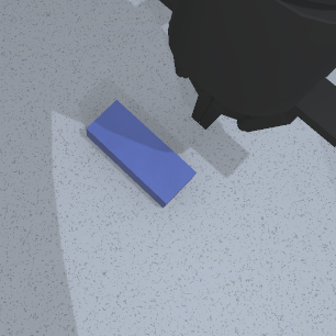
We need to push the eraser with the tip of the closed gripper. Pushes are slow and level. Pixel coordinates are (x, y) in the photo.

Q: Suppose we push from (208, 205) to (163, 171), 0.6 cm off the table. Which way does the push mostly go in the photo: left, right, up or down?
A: left

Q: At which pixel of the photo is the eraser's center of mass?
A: (139, 153)

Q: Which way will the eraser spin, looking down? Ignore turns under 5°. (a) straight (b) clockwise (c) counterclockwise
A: a
